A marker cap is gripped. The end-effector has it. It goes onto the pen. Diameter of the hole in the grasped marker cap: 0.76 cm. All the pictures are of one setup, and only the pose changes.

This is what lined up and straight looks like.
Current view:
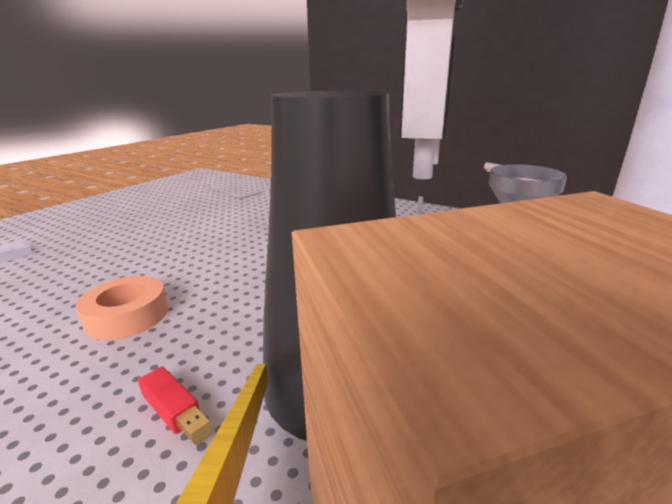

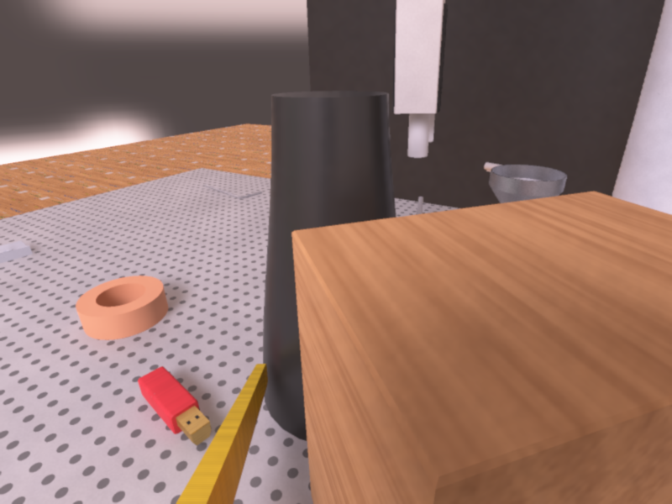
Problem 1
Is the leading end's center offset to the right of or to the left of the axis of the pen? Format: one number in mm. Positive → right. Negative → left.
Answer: -3.1
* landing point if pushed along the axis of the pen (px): [414, 198]

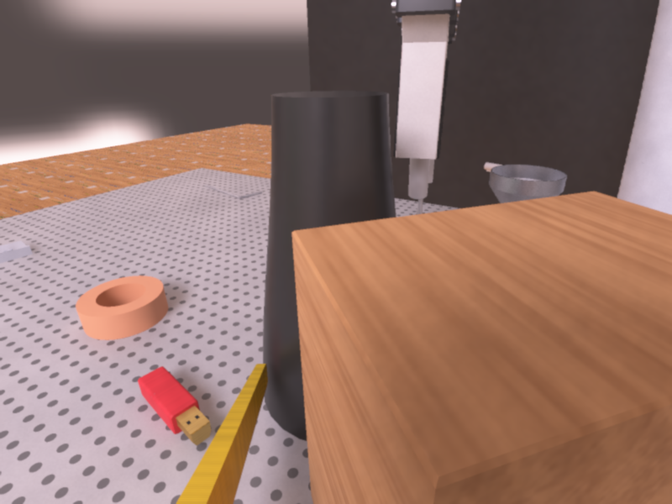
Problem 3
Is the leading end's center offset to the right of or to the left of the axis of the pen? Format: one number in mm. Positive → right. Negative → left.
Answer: -1.6
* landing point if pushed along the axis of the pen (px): [417, 197]
